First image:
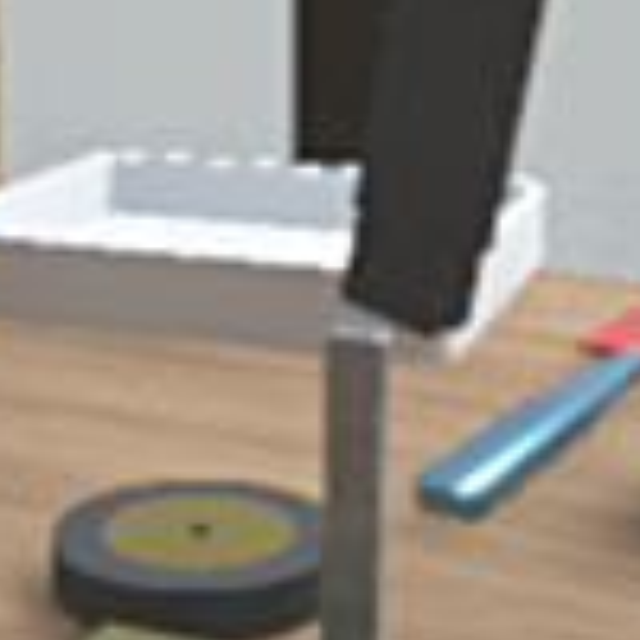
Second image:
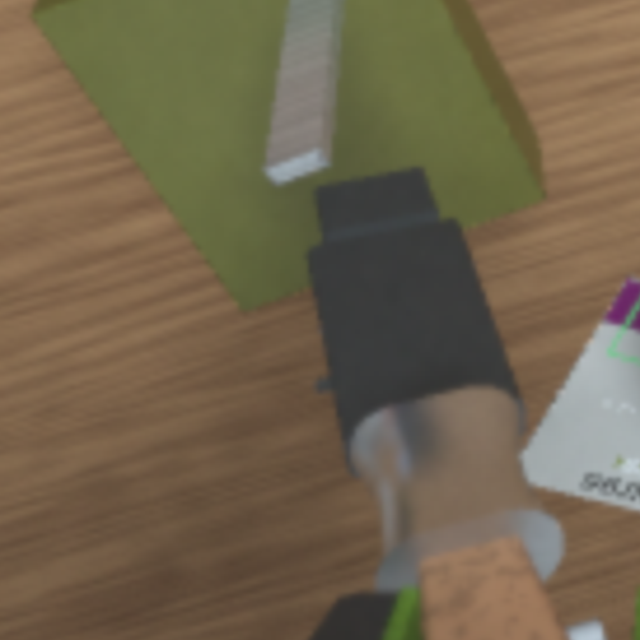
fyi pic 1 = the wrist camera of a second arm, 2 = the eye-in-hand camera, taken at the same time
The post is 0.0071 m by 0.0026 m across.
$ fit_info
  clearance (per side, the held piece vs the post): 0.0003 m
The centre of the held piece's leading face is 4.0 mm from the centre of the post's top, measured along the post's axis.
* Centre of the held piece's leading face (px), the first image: (403, 314)
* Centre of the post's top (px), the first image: (358, 330)
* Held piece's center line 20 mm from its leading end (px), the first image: (439, 139)
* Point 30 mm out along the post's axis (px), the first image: (363, 68)
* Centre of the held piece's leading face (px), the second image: (373, 204)
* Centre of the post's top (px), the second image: (296, 171)
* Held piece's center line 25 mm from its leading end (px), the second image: (407, 330)
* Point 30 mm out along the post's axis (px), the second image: (276, 342)
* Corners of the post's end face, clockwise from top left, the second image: (271, 175), (316, 158), (322, 167), (277, 184)
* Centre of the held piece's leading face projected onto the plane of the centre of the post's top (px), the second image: (374, 184)
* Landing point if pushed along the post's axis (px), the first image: (402, 350)
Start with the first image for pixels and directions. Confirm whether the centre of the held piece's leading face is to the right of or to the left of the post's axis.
Right
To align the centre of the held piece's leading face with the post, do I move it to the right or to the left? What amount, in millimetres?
Left, 5 mm
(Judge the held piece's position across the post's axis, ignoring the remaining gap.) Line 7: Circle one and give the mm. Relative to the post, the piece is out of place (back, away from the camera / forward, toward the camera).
Forward, toward the camera, 8 mm
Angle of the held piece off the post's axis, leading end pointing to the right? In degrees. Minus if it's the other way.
-10
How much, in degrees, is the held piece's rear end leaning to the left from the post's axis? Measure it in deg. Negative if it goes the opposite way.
-10
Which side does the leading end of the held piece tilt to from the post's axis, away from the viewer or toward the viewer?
Away
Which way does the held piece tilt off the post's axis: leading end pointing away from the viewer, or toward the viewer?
Away
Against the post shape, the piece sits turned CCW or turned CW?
CW
